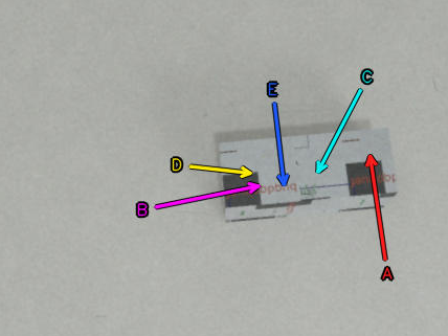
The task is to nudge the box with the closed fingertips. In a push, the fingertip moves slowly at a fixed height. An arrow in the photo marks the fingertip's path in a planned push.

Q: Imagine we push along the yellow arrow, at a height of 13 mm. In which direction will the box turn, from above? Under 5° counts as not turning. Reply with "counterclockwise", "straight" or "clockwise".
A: straight

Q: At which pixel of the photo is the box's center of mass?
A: [304, 176]
